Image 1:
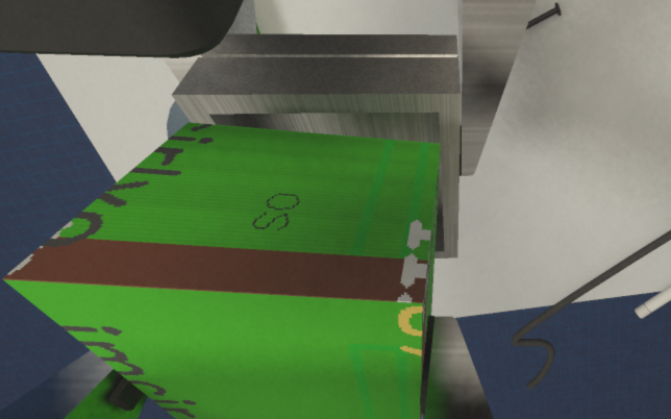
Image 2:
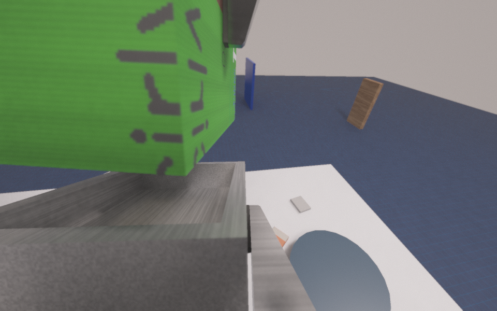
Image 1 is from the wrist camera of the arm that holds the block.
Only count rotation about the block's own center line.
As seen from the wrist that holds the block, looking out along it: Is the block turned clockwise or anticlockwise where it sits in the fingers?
clockwise
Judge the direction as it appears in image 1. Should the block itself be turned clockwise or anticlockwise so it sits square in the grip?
anticlockwise
